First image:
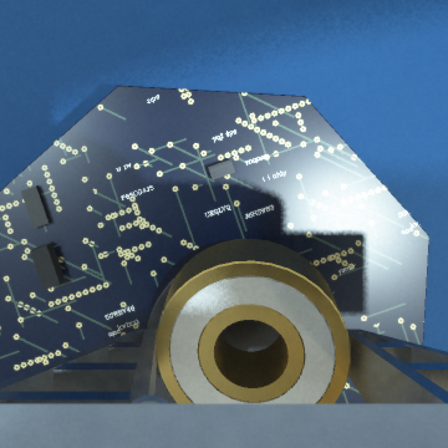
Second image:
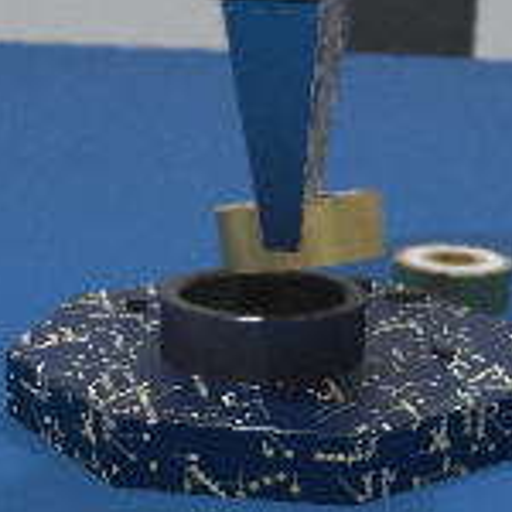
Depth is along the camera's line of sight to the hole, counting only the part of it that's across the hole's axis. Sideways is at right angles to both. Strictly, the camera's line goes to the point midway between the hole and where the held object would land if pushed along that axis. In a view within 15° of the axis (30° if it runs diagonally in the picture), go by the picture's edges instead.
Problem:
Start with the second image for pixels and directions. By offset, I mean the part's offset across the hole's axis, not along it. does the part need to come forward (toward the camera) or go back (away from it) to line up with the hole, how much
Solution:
back, 0.8 mm
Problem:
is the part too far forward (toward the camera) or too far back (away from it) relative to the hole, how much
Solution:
too far forward, 0.8 mm
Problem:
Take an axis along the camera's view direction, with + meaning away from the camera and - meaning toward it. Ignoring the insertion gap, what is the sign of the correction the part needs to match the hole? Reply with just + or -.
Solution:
+
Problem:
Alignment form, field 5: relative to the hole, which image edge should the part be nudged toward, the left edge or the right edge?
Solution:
Left edge
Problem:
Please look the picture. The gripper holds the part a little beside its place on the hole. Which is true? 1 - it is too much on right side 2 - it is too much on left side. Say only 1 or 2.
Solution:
1
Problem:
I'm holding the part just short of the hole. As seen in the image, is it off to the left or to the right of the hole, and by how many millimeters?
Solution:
To the right, 8.8 mm
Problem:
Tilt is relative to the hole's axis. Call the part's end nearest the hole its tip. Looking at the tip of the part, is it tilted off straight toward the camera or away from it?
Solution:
Toward
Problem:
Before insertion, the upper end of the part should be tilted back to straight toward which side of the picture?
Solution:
Right
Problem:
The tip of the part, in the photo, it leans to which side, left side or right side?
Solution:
right
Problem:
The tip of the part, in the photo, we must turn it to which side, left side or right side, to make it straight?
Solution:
left
